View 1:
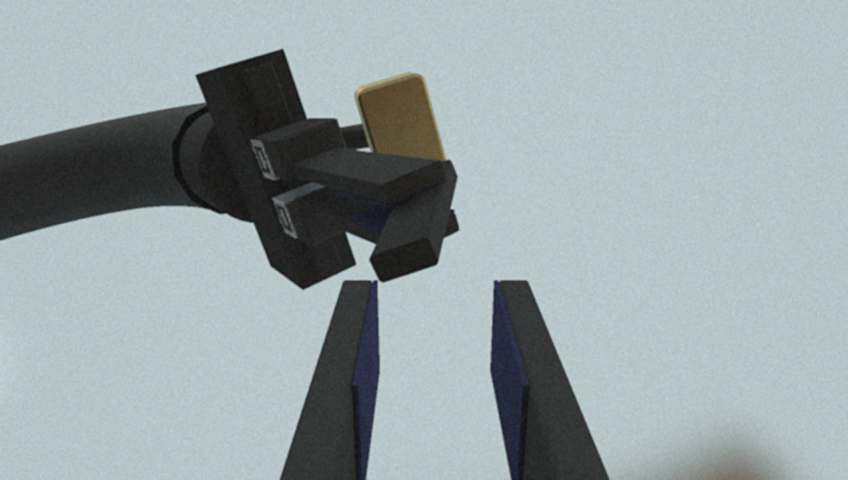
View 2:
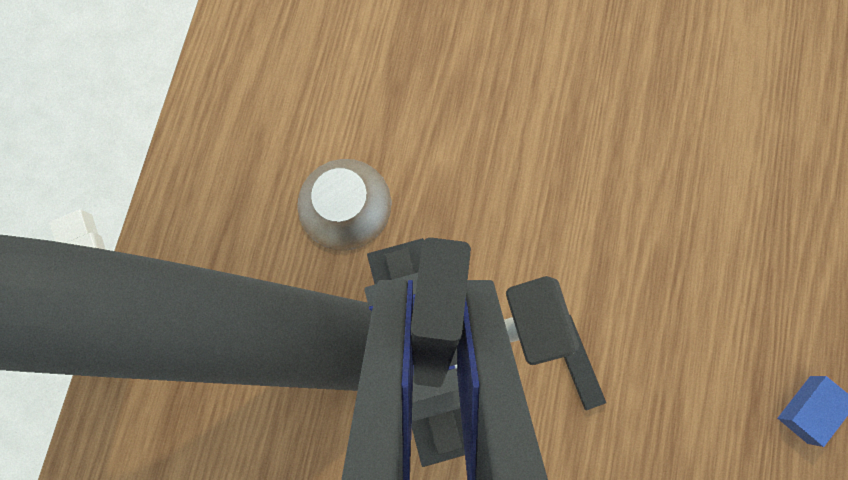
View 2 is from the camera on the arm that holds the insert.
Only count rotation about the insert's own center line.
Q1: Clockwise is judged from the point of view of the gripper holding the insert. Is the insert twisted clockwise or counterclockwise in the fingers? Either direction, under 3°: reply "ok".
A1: clockwise

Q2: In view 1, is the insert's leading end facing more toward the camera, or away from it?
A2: toward

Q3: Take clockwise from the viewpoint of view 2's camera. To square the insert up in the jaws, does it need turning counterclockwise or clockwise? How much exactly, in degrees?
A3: 7.3° counterclockwise
